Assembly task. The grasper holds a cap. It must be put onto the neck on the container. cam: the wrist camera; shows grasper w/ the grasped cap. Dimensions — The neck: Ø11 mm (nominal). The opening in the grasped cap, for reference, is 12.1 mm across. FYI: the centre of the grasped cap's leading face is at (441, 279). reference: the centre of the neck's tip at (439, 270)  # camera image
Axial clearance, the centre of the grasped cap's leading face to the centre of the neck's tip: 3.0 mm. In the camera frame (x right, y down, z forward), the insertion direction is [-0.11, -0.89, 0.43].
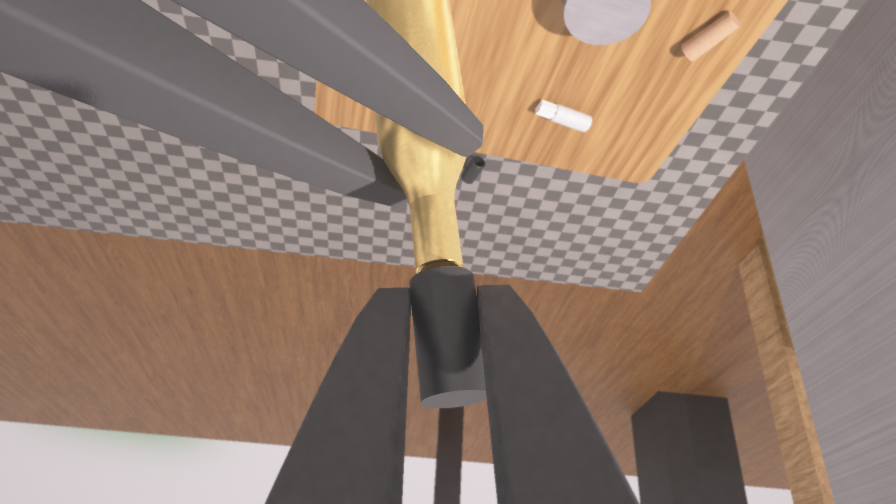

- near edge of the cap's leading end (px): (439, 265)
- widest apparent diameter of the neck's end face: 47 px
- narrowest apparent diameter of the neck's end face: 19 px
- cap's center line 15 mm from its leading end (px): (449, 342)
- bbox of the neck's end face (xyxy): [416, 259, 463, 279]
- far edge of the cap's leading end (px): (442, 291)
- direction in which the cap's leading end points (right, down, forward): [-0.11, -0.89, 0.43]
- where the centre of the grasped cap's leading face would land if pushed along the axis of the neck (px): (440, 267)
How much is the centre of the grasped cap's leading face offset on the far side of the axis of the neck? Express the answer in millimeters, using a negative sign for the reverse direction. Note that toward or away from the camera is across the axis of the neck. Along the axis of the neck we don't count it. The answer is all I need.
-1.6
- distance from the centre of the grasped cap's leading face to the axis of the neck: 1.6 mm
